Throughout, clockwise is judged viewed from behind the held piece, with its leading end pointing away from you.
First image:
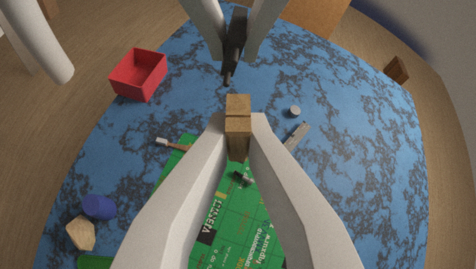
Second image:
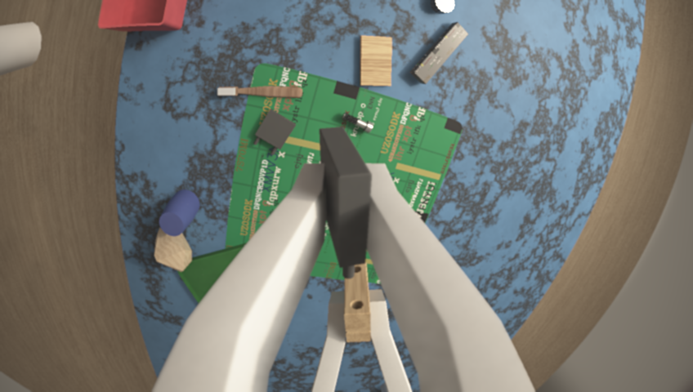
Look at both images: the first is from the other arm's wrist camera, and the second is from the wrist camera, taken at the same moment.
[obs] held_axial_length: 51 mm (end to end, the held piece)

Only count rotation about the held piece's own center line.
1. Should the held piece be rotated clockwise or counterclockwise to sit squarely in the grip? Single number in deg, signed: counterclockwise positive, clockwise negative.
-13
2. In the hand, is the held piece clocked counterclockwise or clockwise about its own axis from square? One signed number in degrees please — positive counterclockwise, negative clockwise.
13
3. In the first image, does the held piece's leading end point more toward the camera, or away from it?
toward
